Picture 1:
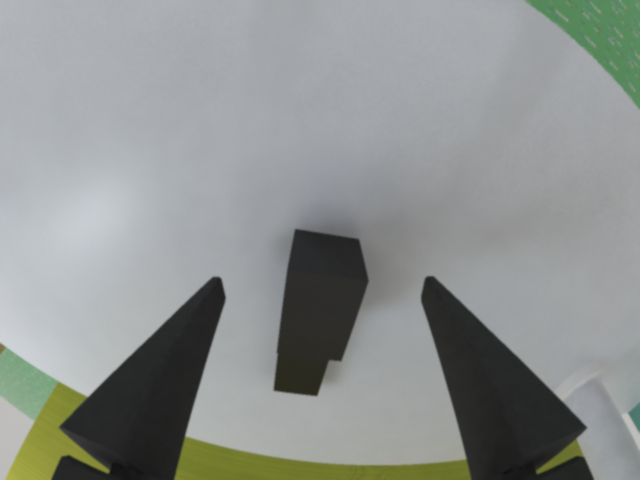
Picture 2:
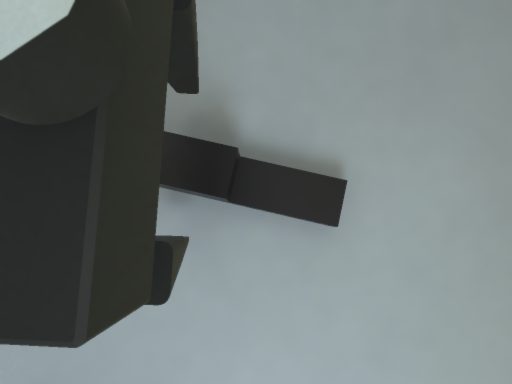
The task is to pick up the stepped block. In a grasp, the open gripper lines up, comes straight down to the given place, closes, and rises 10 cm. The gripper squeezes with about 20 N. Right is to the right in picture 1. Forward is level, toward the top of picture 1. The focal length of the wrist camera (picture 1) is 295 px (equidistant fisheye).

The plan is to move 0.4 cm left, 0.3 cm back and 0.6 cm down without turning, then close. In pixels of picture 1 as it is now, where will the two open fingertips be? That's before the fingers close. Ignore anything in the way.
(221, 285) and (412, 285)

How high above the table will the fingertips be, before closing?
2.1 cm

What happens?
It's held firmly, and lifts cleanly.
